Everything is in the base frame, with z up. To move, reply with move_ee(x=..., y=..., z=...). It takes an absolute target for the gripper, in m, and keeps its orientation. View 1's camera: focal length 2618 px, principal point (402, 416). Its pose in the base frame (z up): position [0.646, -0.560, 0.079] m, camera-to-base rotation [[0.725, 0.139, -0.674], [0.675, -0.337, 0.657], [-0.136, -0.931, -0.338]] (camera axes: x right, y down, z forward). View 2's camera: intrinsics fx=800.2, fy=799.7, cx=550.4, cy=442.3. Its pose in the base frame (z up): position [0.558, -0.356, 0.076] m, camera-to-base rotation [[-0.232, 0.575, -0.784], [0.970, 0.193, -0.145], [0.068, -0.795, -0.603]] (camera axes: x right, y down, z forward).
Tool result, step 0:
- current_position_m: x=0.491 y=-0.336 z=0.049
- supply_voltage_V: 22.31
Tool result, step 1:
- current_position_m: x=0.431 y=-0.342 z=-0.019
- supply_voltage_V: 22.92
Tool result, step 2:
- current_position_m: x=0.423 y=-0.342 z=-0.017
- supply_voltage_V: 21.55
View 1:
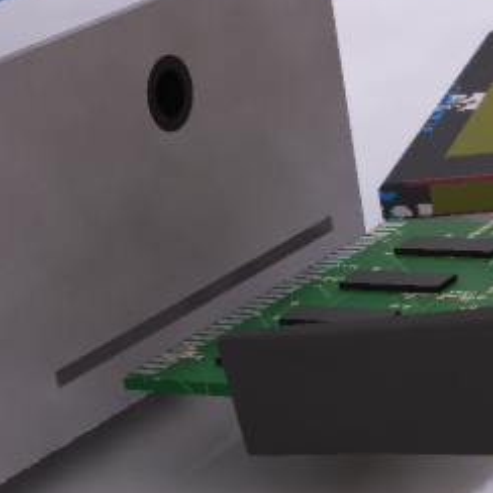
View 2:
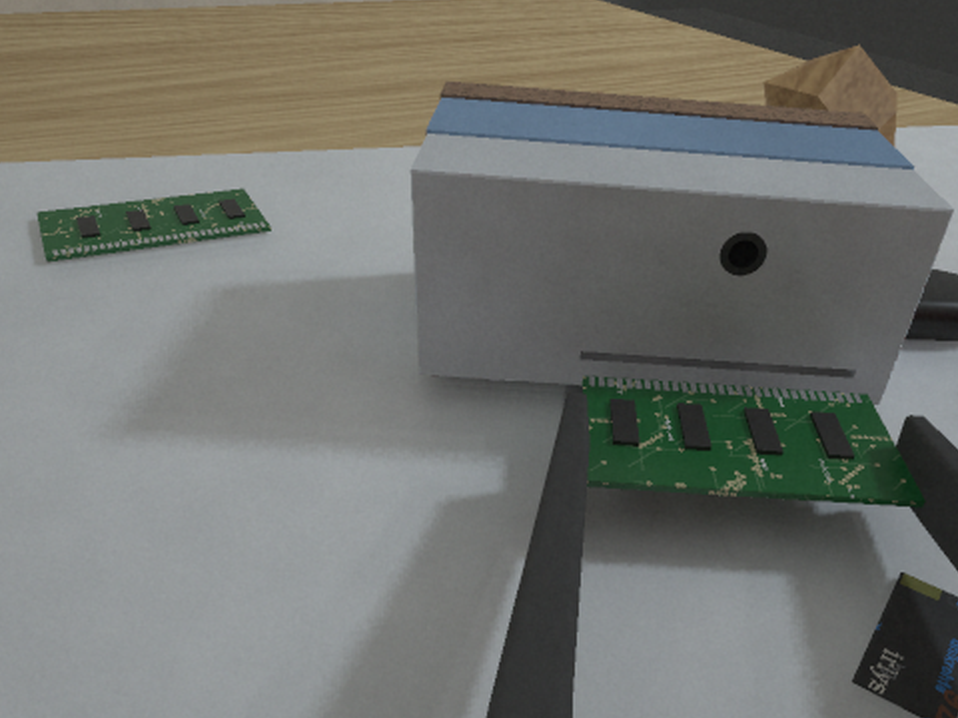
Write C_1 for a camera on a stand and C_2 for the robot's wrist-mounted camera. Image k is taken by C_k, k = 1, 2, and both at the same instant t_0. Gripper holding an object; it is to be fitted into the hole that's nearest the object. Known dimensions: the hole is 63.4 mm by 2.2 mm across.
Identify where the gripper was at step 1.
x=0.431 y=-0.342 z=-0.019
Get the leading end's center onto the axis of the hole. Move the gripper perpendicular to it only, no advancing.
move_ee(x=0.423, y=-0.342, z=-0.017)
